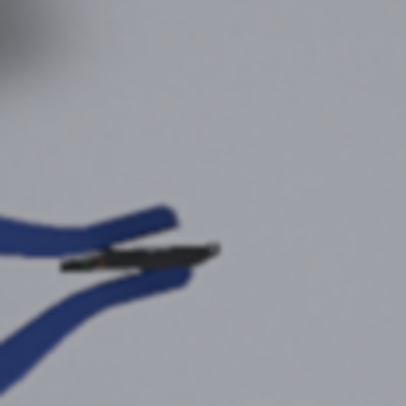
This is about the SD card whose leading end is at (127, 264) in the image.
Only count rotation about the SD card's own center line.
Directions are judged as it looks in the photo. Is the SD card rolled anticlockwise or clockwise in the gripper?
Clockwise

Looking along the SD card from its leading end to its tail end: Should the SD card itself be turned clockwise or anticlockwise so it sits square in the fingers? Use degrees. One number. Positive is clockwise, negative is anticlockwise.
-13
